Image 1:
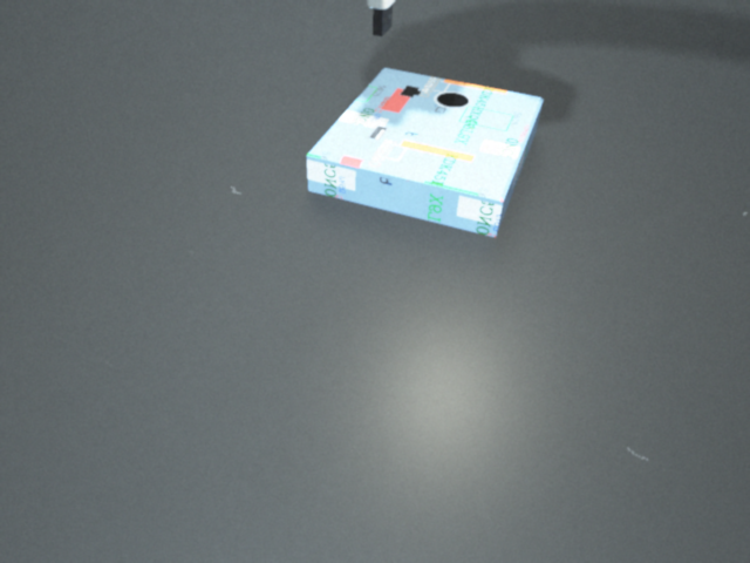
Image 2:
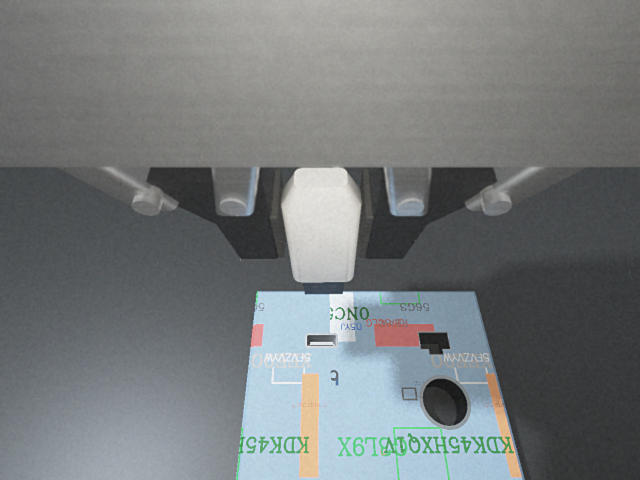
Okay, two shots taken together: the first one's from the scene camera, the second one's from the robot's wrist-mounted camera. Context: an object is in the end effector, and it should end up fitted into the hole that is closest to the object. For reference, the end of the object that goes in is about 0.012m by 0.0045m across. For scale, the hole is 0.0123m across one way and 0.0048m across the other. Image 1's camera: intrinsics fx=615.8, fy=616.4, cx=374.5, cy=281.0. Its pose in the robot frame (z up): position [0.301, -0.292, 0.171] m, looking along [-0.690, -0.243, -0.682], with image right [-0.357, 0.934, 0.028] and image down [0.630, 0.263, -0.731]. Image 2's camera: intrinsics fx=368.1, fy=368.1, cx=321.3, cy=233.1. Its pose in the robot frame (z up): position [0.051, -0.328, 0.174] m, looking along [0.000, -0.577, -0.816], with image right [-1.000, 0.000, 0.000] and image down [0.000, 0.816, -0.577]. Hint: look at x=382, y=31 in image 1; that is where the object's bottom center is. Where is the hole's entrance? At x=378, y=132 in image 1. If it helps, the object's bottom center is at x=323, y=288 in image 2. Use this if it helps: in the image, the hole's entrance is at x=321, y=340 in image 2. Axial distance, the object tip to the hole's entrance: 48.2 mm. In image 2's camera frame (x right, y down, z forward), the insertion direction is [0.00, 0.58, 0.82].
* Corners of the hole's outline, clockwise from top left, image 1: x=378, y=125, x=387, y=127, x=378, y=139, x=369, y=137
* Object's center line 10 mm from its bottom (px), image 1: x=382, y=7
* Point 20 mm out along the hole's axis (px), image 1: x=379, y=93
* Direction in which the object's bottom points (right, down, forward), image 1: [-0.02, 0.72, 0.69]
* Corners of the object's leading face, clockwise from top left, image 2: x=305, y=282, x=342, y=281, x=343, y=294, x=304, y=295
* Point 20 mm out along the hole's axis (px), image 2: x=321, y=322
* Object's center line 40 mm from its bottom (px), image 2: x=321, y=208
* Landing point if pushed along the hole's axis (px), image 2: x=323, y=340
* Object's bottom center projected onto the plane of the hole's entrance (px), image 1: x=378, y=132
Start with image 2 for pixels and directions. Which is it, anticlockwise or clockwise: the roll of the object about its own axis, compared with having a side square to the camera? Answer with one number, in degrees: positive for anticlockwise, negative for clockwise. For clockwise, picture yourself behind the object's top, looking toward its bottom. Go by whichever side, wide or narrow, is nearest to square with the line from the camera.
-1
